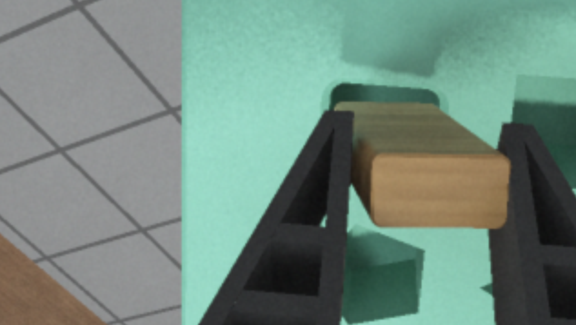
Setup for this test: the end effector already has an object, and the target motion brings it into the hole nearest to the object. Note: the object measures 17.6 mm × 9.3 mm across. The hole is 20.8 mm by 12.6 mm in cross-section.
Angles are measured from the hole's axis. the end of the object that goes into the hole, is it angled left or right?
left
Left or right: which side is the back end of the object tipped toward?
Right
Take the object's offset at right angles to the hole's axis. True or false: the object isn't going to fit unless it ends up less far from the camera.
False
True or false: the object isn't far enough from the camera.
True
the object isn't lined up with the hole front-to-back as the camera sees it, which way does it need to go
back, away from the camera
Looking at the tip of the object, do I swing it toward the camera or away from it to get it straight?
Toward
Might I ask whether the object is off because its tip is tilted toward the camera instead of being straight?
No
